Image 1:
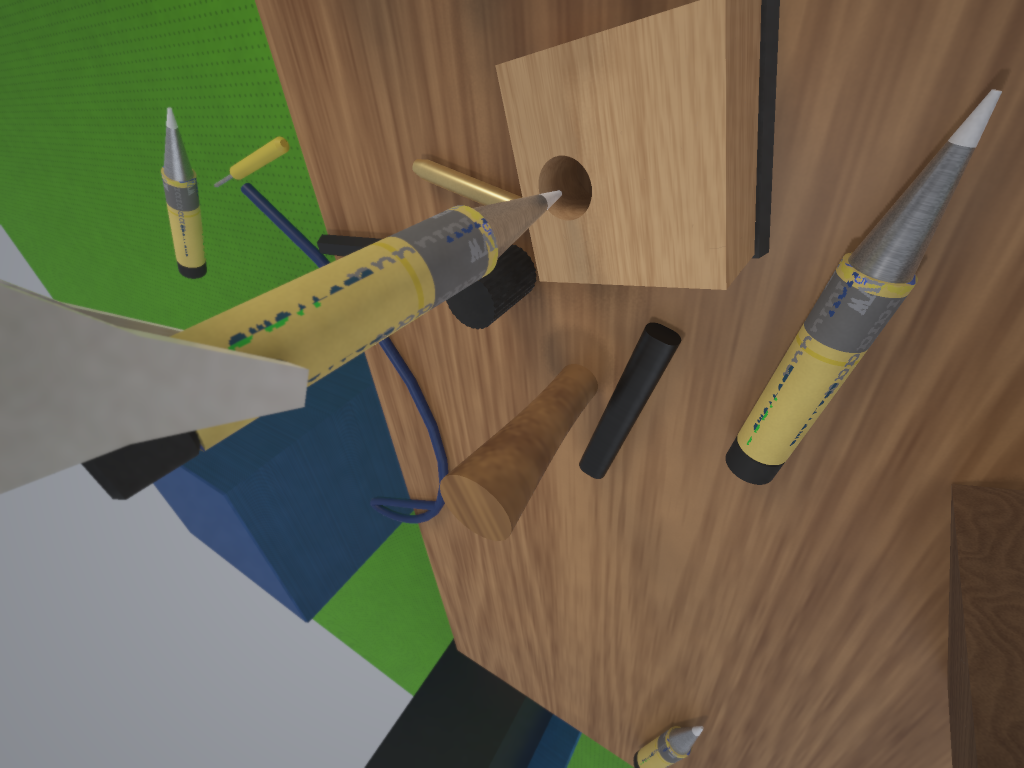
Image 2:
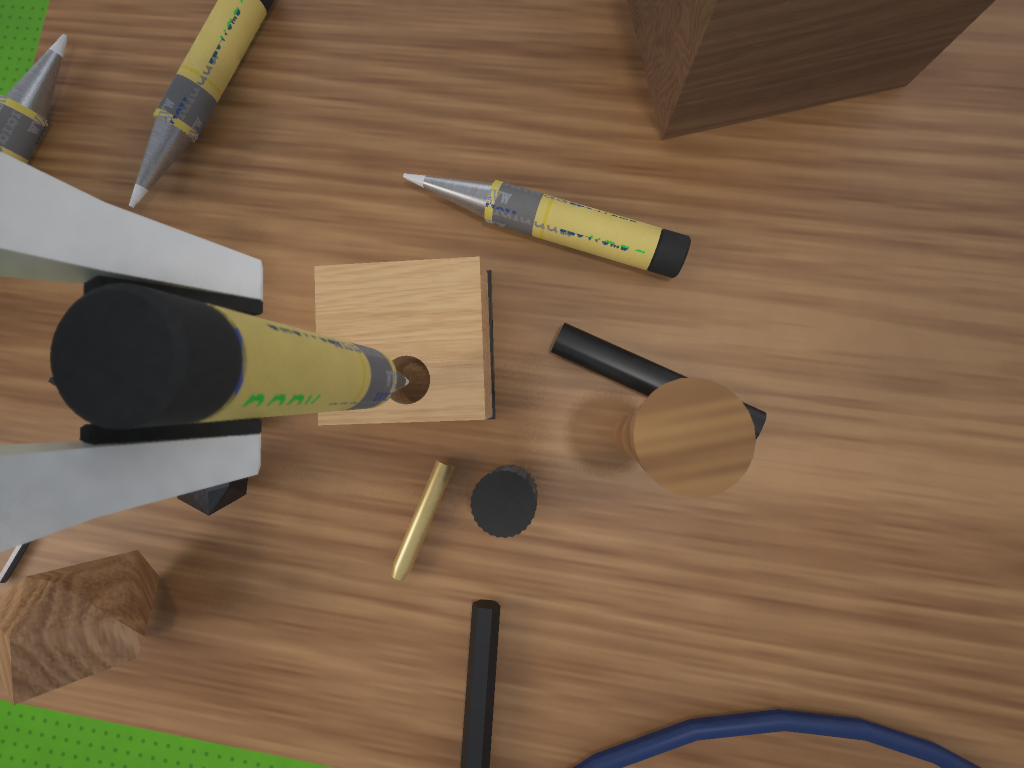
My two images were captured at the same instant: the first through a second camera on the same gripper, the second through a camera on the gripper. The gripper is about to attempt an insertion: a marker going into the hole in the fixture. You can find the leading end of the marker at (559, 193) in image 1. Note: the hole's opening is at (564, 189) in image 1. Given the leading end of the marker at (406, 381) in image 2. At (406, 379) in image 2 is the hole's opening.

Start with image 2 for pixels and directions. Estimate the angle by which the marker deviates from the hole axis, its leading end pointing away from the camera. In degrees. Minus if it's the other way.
0
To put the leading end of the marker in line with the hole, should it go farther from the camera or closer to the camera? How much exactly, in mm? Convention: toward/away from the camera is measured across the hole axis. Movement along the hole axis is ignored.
Farther, 0.8 mm
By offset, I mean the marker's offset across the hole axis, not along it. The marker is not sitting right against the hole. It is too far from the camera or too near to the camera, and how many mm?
Too near to the camera, by 0.8 mm.
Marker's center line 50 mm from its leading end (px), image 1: (437, 259)
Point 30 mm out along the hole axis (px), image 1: (499, 223)
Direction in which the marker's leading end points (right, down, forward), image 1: [0.60, -0.52, 0.61]
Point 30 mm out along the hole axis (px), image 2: (378, 377)
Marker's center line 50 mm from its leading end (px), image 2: (352, 376)
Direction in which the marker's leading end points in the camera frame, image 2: [0.07, 0.03, 1.00]
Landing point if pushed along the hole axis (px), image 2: (408, 382)
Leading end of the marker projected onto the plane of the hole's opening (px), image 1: (562, 191)
